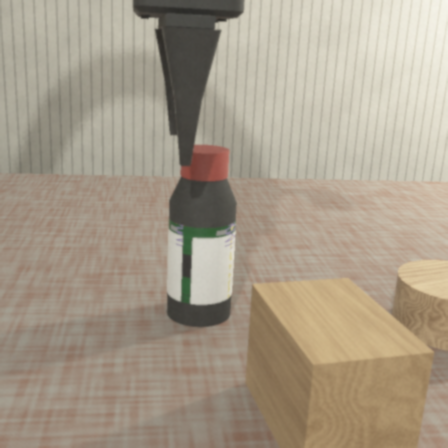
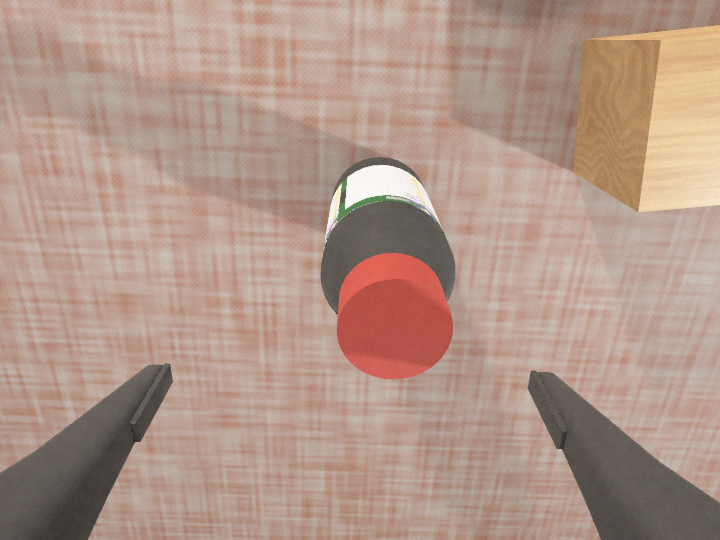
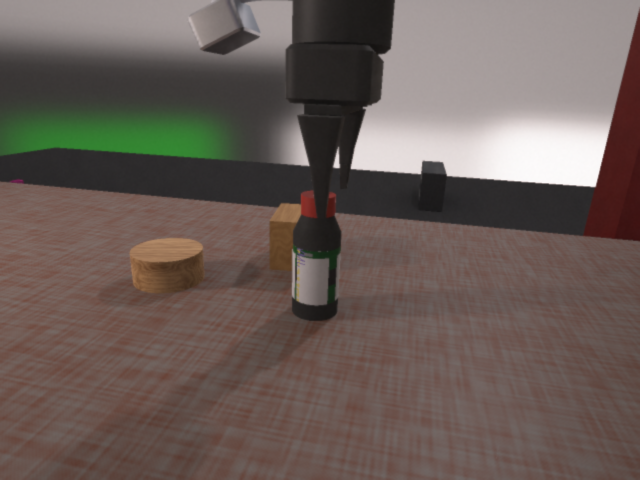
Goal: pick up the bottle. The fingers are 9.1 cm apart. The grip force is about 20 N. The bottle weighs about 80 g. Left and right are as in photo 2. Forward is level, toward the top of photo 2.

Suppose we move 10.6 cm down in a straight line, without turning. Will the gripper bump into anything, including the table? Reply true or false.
true
